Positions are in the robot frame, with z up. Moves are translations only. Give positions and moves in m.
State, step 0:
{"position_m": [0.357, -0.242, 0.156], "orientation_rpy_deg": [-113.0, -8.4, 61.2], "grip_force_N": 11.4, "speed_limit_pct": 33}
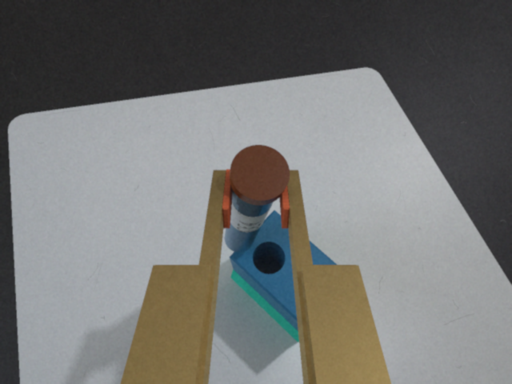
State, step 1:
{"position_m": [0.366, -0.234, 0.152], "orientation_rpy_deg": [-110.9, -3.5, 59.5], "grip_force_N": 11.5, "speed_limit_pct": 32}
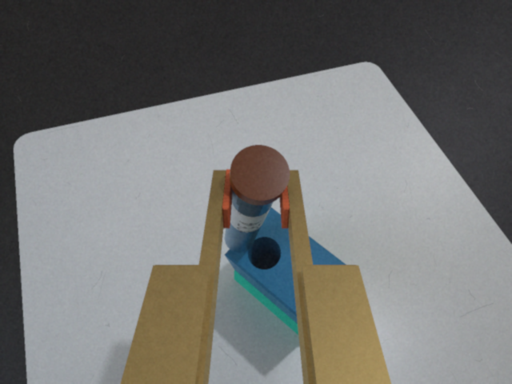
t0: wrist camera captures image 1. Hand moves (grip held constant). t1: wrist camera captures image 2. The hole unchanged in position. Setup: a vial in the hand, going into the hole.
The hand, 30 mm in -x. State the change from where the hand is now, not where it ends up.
[-0.030, 0.000, 0.000]
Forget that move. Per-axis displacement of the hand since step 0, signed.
[0.009, 0.008, -0.004]
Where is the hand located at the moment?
[0.366, -0.234, 0.152]
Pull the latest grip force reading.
11.5 N
